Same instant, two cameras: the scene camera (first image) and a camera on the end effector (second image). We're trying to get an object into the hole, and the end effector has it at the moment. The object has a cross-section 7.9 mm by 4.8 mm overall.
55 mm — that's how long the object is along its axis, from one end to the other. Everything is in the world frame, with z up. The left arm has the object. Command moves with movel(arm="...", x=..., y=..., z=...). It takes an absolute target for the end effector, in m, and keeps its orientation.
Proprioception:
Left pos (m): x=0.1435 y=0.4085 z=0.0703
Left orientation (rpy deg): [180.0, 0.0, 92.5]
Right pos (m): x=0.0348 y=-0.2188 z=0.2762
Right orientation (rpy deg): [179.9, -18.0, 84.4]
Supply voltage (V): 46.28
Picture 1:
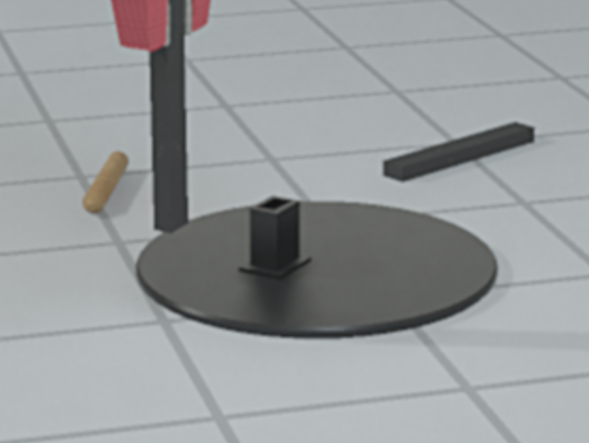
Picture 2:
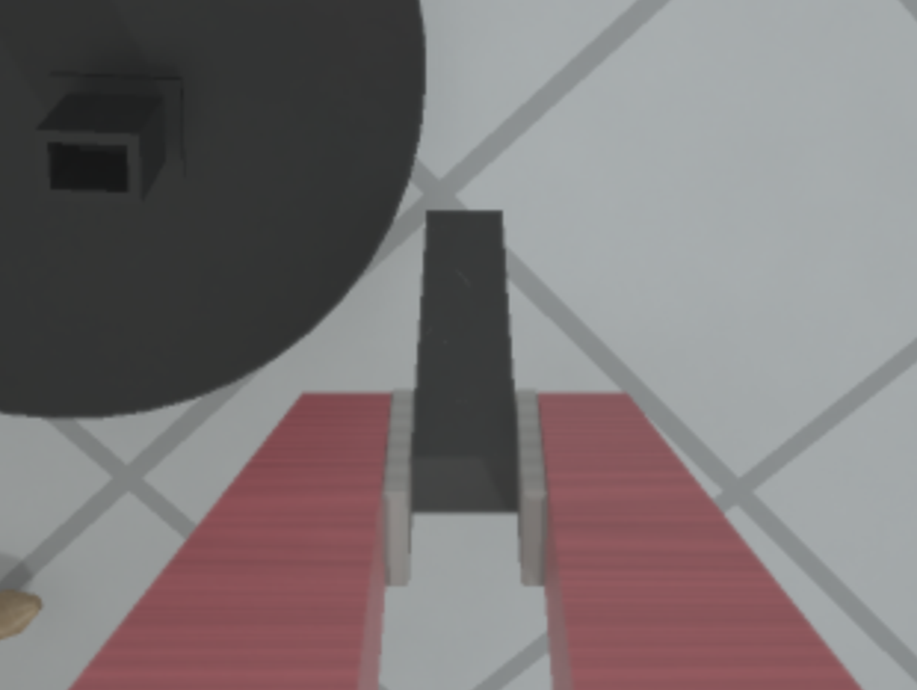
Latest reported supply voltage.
46.28 V
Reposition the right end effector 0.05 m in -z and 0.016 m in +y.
movel(arm="right", x=0.0348, y=-0.2028, z=0.2262)
